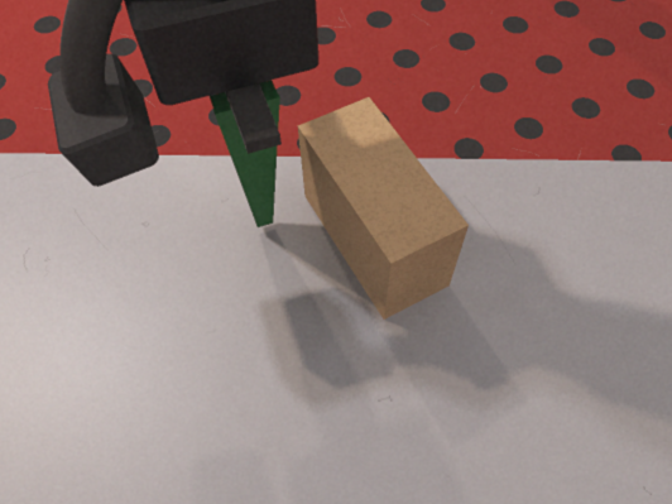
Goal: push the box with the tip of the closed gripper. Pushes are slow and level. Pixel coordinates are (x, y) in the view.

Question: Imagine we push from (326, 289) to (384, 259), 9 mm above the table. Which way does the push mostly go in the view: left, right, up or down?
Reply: right

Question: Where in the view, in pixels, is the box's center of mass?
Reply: (376, 209)

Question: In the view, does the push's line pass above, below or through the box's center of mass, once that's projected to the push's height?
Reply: Below it

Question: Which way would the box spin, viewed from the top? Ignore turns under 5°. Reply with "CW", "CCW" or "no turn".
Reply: CCW
